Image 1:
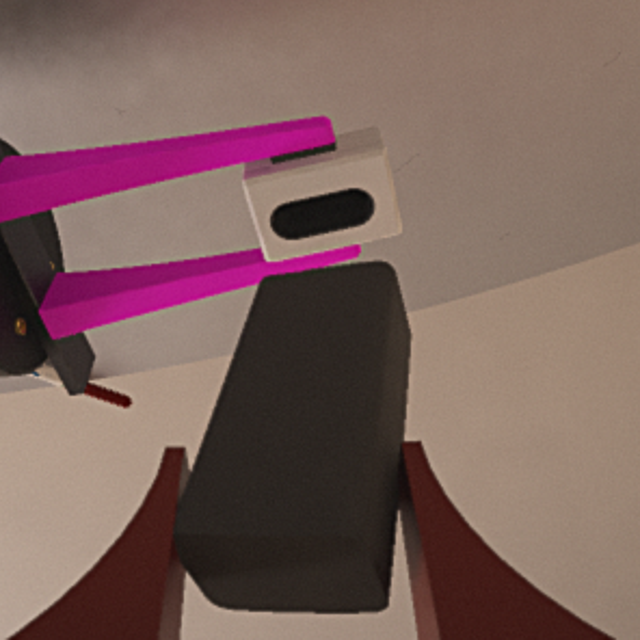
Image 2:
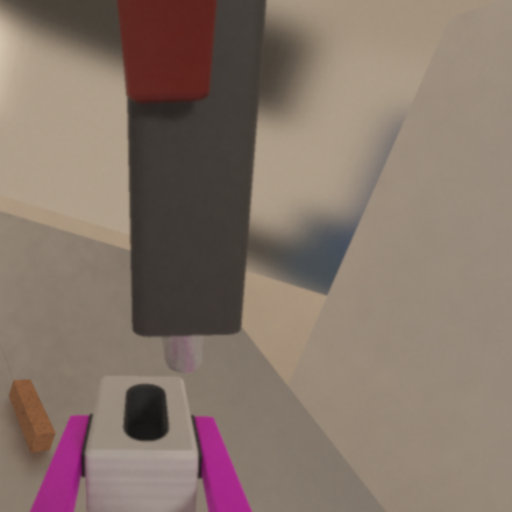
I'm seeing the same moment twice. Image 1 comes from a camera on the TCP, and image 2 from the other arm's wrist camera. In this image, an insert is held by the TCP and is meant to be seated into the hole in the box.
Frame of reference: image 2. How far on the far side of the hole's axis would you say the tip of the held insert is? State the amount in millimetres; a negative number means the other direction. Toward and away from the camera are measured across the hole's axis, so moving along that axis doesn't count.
3

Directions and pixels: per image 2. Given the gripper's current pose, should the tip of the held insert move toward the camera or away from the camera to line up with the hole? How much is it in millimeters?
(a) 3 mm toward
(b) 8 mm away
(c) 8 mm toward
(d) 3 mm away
a

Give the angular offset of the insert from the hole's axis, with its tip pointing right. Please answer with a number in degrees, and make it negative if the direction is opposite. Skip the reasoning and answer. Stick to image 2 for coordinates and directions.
0

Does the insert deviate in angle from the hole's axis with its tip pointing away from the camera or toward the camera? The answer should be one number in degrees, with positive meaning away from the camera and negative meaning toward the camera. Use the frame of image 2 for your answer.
11

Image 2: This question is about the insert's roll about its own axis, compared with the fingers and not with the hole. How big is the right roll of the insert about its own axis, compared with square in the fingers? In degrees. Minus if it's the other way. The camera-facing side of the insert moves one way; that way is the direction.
15

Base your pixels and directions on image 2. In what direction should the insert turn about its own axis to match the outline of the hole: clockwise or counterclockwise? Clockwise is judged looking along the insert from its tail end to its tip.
clockwise
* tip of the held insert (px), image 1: (342, 279)
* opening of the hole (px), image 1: (322, 214)
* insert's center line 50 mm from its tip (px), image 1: (312, 426)
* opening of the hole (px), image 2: (145, 409)
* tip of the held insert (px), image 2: (179, 344)
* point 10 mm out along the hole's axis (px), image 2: (146, 375)
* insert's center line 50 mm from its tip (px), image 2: (183, 165)
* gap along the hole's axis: 18 mm
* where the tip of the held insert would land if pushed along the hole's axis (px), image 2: (178, 405)
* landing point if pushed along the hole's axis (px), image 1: (337, 241)

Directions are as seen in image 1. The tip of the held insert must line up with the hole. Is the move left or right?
left
